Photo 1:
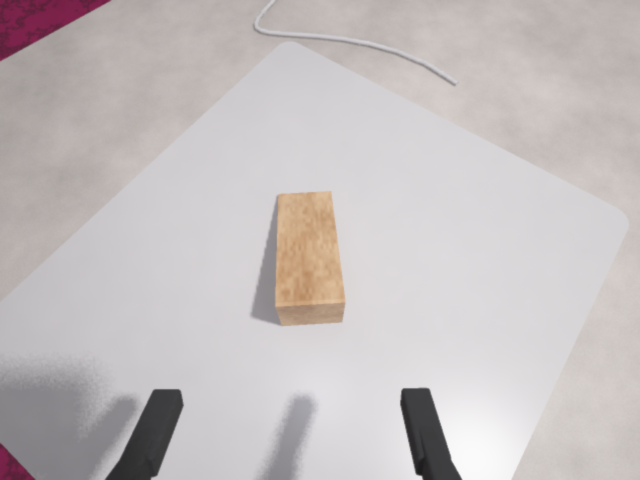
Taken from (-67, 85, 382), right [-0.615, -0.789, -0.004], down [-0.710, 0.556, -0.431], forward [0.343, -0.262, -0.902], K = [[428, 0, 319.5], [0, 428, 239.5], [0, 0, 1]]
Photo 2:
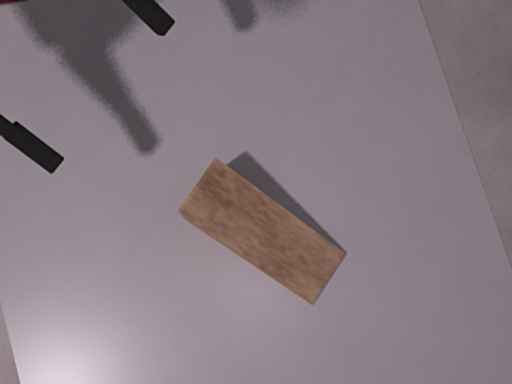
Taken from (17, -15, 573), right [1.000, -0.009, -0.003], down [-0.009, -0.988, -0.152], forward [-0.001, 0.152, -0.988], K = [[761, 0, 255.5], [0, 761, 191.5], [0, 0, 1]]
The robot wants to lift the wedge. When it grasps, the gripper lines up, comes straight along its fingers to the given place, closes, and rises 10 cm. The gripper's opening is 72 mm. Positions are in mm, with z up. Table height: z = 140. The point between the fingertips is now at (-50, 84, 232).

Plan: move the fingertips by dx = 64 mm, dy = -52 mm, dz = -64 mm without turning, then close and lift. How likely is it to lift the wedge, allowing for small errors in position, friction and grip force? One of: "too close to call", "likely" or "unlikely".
too close to call

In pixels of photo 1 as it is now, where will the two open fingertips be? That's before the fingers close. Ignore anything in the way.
(240, 248) and (371, 248)

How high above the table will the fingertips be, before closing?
28 mm

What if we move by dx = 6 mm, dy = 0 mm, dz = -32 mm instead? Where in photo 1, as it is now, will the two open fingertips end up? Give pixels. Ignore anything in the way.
(199, 393) and (377, 392)

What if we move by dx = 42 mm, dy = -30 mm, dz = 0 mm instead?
(196, 253) and (383, 252)
